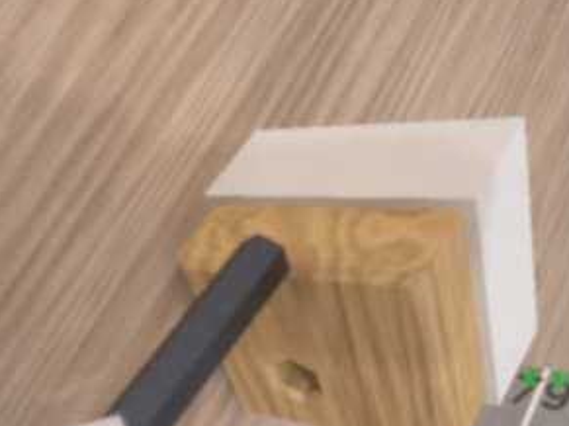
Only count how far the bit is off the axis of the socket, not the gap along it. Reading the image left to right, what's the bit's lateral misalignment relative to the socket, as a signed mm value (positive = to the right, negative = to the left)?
-16.1 mm
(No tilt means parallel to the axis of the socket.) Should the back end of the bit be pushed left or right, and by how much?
Right, 1.6°
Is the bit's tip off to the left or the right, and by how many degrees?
The right, 1.6°
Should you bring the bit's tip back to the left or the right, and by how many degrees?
The left, 1.6°
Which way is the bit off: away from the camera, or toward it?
toward
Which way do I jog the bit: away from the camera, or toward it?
away
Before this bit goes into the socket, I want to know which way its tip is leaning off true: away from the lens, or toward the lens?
Toward the lens
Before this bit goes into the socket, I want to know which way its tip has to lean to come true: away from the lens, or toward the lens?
Away from the lens
